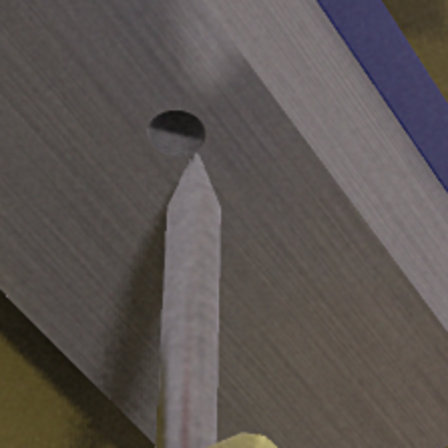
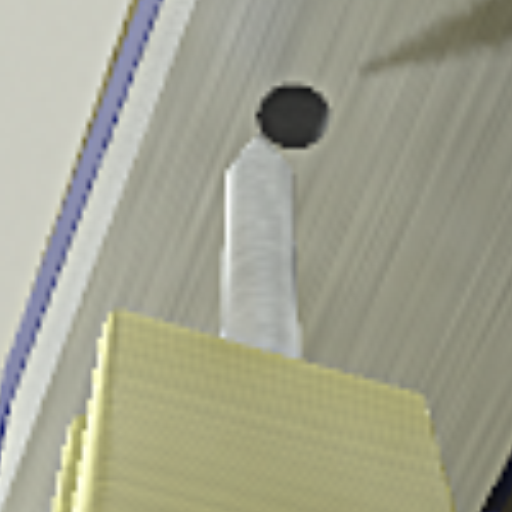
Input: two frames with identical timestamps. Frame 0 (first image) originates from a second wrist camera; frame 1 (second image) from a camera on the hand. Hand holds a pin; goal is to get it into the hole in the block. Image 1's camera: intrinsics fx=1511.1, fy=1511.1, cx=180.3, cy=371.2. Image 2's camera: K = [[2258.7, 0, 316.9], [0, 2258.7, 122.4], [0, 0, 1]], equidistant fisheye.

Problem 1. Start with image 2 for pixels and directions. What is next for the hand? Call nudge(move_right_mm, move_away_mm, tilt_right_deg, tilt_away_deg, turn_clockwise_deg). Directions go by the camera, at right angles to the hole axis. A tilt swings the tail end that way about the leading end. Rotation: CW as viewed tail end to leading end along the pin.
nudge(2.1, 0.7, -1, 3, 0)
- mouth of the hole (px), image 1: [176, 133]
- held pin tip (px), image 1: [195, 156]
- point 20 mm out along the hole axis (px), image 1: [159, 298]
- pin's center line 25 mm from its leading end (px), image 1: [187, 393]
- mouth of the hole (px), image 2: [293, 116]
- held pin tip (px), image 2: [260, 138]
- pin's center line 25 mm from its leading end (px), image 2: [259, 328]
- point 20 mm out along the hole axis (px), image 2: [289, 272]
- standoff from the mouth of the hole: 4.6 mm
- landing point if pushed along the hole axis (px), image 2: [261, 106]
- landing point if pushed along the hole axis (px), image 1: [199, 122]
